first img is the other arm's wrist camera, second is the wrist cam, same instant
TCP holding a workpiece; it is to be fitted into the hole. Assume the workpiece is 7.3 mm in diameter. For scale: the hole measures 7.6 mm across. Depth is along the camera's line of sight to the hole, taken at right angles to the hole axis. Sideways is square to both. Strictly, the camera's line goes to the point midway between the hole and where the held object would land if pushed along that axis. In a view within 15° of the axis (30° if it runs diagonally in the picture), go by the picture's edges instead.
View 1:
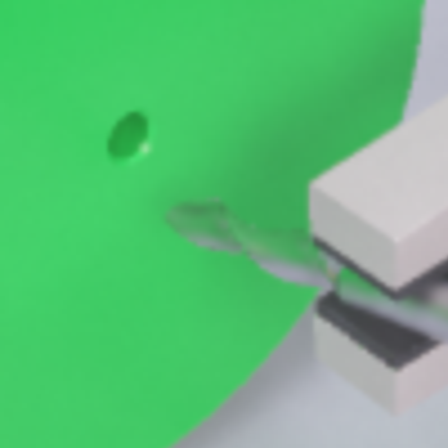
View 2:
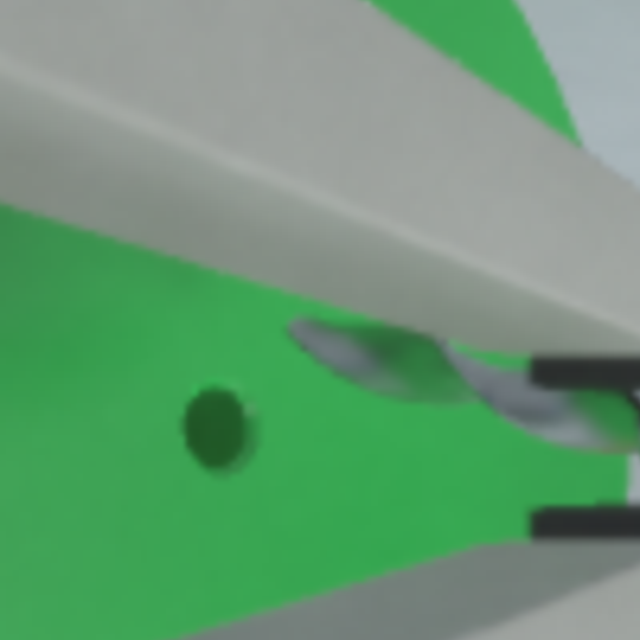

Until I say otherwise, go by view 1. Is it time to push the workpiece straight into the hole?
Not yet. Swing the workpiece's back end 9 degrees down in the image and 10 degrees farther from the camera, pivoting on its leading end. Move the workpiece 5 mm up in the image and 7 mm closer to the camera. Then push it straight in.
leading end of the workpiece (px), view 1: [183, 212]
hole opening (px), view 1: [131, 138]
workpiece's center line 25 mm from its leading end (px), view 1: [299, 256]
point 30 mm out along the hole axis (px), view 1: [271, 231]
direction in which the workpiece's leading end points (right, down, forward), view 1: [-0.68, -0.24, 0.70]
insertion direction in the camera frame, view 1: [-0.69, -0.44, 0.57]
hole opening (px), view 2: [222, 426]
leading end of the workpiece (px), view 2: [314, 336]
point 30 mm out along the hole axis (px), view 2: [509, 425]
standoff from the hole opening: 10 mm
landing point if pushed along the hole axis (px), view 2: [219, 338]
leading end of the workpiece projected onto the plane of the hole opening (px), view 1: [138, 181]
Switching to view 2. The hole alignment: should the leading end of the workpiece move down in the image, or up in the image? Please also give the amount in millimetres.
8 mm down
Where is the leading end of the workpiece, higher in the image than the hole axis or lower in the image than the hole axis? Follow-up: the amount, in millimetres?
8 mm higher
